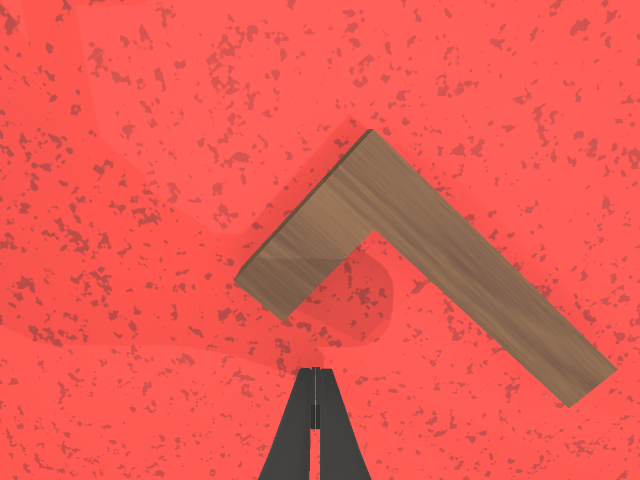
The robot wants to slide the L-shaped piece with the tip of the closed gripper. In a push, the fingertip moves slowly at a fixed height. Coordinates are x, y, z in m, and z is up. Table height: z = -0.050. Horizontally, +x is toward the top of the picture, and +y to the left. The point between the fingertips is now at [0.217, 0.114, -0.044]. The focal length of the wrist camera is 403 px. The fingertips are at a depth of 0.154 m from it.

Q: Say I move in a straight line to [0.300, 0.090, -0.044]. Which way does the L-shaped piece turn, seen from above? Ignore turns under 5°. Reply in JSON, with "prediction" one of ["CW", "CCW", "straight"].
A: {"prediction": "CW"}

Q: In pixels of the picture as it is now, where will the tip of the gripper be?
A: [386, 157]
